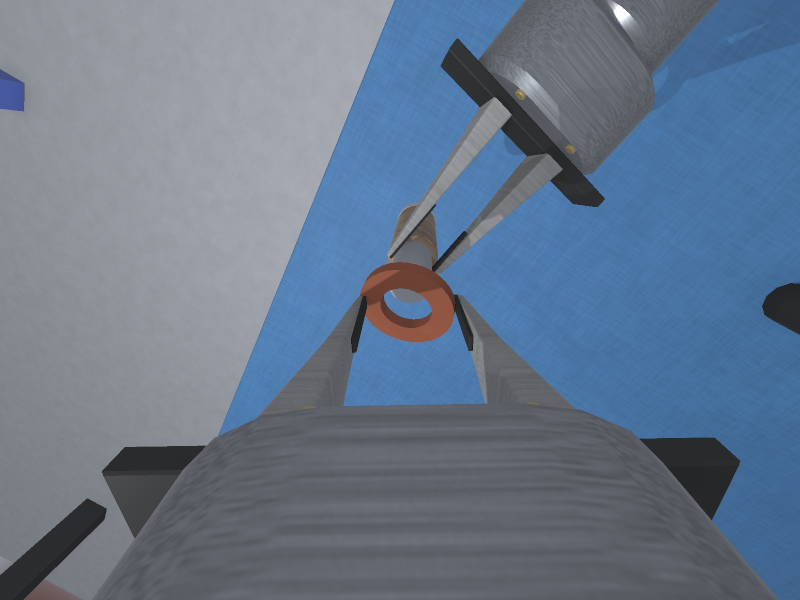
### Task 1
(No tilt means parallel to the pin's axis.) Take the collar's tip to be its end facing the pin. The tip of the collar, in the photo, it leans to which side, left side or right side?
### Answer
right

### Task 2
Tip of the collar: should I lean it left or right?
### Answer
Left.

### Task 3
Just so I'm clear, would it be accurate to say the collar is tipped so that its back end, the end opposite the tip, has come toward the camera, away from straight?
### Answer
No

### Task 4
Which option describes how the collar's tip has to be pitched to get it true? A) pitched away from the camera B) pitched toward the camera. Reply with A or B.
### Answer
A
